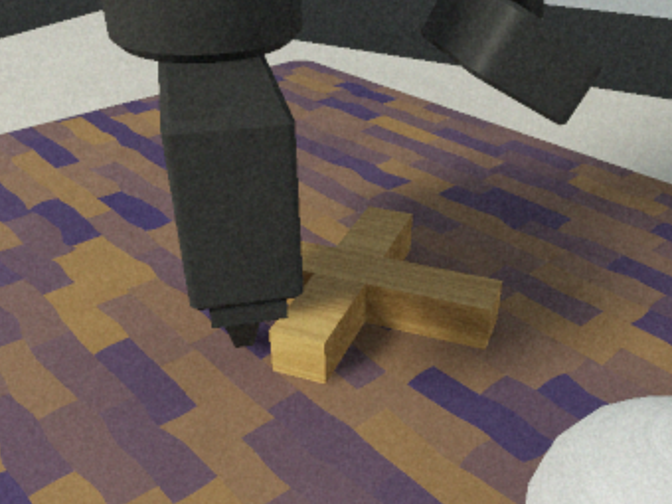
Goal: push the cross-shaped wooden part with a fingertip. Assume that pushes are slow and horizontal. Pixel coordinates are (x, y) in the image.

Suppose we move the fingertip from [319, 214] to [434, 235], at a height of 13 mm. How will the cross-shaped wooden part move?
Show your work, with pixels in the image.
In the image, it goes mostly right.
The center of mass is at [349, 284]. Projected to the push's height, it's at [349, 276].
The push's line passes above the center of mass.
Pushing right, above the center of mass, turns it clockwise.
Answer: It slides, and turns clockwise by about 30° (seen from above).
